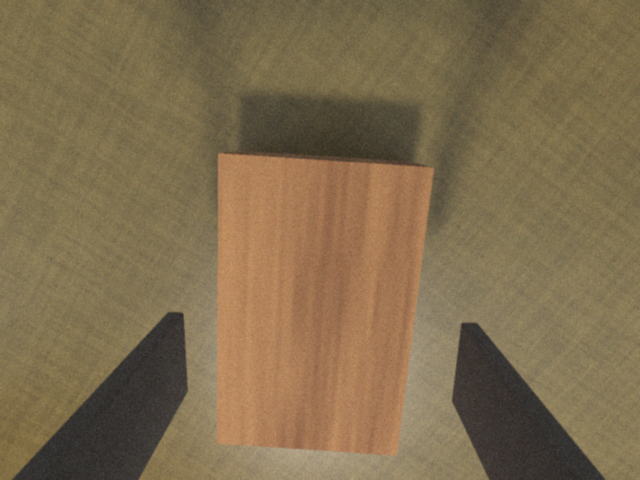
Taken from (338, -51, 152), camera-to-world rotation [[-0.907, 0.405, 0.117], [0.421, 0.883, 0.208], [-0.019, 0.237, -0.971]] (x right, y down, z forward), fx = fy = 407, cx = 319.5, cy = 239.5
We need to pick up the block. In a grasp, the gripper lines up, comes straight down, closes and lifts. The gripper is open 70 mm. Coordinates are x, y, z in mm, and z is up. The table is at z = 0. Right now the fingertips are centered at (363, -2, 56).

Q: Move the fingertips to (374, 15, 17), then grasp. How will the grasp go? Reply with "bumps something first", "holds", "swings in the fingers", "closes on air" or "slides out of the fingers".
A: holds

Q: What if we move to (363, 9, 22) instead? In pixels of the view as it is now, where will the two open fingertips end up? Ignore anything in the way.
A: (233, 327) and (435, 334)

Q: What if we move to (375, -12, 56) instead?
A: (128, 335) and (397, 345)
